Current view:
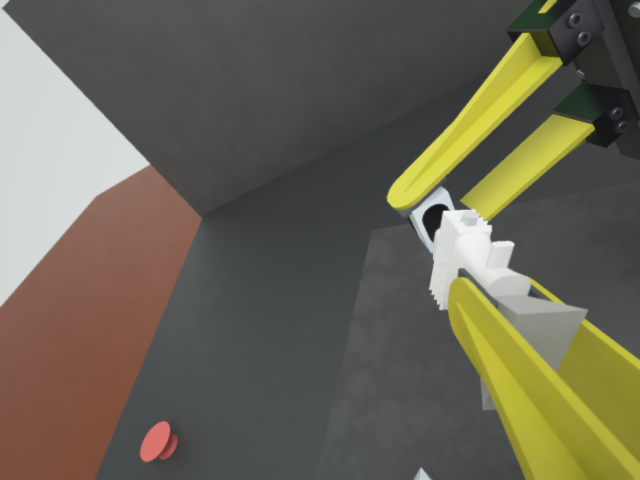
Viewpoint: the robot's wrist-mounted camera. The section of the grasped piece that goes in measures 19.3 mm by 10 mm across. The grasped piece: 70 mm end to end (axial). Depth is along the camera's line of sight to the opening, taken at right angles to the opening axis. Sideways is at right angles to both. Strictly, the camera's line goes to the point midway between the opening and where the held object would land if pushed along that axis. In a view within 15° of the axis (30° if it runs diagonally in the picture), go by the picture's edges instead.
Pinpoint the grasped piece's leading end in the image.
(439, 236)

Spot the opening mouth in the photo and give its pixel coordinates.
(439, 224)

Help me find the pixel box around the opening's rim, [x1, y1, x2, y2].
[422, 203, 455, 243]

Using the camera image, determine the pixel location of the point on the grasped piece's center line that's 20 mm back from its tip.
(457, 262)

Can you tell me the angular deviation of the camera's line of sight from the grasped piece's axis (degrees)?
38°

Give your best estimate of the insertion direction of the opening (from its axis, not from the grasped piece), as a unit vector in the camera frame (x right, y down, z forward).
[-0.15, -0.53, 0.83]

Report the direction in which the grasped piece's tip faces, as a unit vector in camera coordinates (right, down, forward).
[-0.07, -0.51, 0.86]

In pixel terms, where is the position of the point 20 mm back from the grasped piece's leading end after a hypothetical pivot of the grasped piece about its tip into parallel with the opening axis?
(461, 263)

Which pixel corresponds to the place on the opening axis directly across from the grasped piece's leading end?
(440, 225)

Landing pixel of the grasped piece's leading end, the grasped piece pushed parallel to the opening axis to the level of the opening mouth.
(438, 235)

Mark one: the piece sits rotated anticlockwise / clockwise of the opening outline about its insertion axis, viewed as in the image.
clockwise

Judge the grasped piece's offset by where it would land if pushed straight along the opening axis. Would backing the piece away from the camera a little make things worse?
Yes

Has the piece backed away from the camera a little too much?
Yes

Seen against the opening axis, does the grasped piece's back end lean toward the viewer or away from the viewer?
toward

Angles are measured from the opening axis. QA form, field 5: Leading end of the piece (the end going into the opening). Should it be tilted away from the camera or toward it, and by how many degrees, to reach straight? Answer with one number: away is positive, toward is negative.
-5°
